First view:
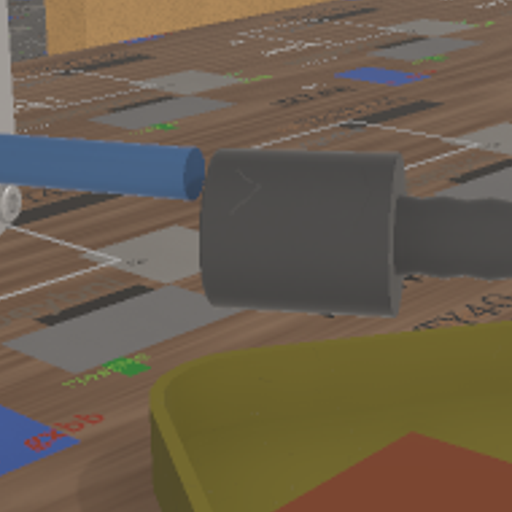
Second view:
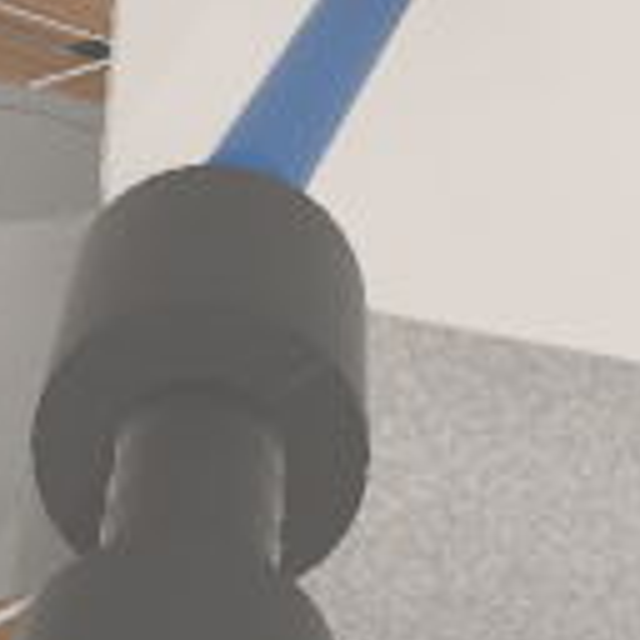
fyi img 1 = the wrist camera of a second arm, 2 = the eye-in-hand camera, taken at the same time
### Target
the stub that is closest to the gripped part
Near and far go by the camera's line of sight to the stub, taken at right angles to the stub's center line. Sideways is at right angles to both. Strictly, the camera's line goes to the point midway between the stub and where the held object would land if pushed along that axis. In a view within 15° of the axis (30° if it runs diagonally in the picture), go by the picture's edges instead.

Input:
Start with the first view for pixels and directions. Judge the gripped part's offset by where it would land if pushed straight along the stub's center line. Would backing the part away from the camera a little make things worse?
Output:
Yes
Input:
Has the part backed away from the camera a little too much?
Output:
Yes
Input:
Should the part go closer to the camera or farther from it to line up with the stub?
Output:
Closer
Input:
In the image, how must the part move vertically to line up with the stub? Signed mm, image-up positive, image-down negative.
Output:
+5 mm
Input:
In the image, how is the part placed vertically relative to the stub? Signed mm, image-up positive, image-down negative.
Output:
-5 mm
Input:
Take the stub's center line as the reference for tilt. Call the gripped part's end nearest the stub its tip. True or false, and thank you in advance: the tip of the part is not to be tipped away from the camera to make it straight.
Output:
False
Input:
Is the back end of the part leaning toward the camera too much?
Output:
No
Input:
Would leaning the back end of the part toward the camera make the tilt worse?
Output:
No
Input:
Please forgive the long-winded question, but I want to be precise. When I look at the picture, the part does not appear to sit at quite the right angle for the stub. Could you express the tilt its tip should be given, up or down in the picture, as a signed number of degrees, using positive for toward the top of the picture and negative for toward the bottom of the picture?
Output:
+2.8°
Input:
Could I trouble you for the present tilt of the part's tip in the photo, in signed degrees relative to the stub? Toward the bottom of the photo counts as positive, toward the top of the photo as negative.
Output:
+2.8°
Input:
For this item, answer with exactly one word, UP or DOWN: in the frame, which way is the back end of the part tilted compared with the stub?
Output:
UP
